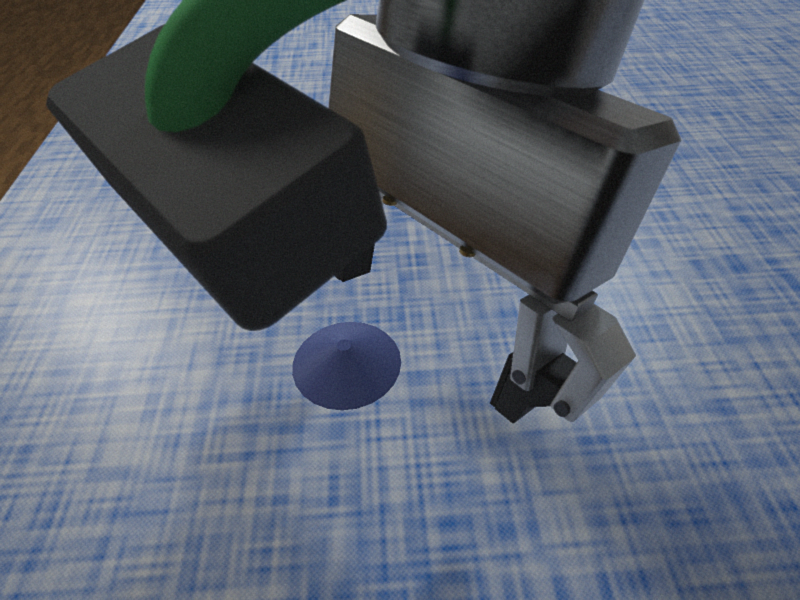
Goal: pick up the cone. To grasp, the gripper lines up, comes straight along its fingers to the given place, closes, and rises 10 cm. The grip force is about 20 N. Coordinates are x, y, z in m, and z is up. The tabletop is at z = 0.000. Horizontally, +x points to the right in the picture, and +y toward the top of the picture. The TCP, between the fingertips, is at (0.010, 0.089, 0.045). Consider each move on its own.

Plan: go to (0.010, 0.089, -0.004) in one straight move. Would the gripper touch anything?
Yes.

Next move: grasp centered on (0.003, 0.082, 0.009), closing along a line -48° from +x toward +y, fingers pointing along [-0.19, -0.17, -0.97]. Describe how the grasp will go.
A finger hits the cone on the way in.
